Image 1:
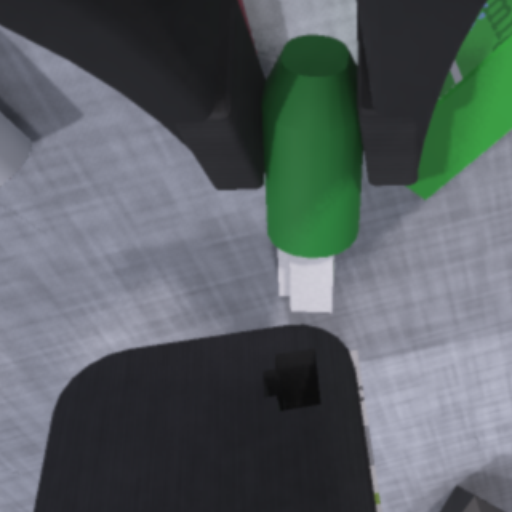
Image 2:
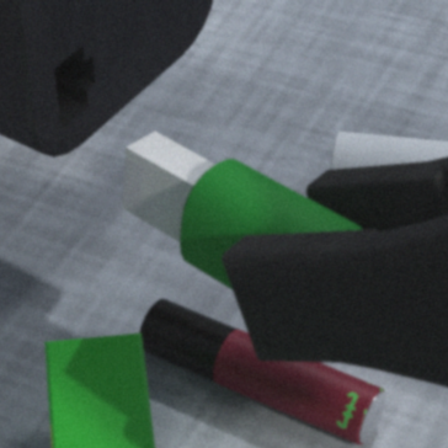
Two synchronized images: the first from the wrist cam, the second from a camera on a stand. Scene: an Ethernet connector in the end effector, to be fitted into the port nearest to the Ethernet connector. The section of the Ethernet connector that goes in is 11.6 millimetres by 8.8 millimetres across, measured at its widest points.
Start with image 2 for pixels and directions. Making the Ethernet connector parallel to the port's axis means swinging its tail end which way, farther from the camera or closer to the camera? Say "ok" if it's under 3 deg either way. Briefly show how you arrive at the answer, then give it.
Tip at (137, 169)
20 mm back along its center line: (234, 225)
If it were straight, that would be at (243, 216)
The difference has a component of 4.2 px closer to the camera
At about 2.76 px/mm, that's 4.2 / 2.76 = 1.5 mm
Its tail end leans asin(1.5 / 20) = 4° that way, so its tip points farther from the camera
=> Farther
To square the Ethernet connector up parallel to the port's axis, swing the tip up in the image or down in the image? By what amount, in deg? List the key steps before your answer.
Tip at (137, 169)
20 mm back along its center line: (234, 225)
If it were straight, that would be at (243, 216)
The difference has a component of 11.2 px down in the image
At about 6.68 px/mm, that's 11.2 / 6.68 = 1.7 mm
Its tail end leans asin(1.7 / 20) = 5° that way, so its tip points up in the image
=> Down, 5 deg
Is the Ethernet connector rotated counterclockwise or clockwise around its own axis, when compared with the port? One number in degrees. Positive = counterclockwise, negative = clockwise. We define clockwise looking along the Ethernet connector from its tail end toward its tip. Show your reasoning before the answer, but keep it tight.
Across its tip, its midline runs from (135, 199) to (139, 138)
Matched to the port, that would run from (139, 196) to (135, 140)
So it's rolled about 8° clockwise
=> -8
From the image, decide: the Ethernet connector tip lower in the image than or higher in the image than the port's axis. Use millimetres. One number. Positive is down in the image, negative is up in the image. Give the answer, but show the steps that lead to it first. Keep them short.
Tip at (137, 169), port at (71, 88)
Gap along the axis ≈ 16.7 mm
Pushed straight in, it lands at (54, 132)
Its miss has a component of 47.6 px down in the image
Scale that way ≈ 6.21 px/mm
Offset = 47.6 / 6.21 = 7.7 mm
=> 7.7
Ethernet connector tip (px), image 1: (313, 287)
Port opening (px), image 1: (297, 378)
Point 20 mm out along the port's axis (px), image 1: (281, 303)
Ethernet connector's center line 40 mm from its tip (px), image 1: (315, 84)
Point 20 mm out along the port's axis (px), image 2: (172, 130)
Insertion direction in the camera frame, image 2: [-0.76, -0.40, 0.51]
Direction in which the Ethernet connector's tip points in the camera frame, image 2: [-0.69, -0.46, 0.56]
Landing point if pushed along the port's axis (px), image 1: (323, 348)
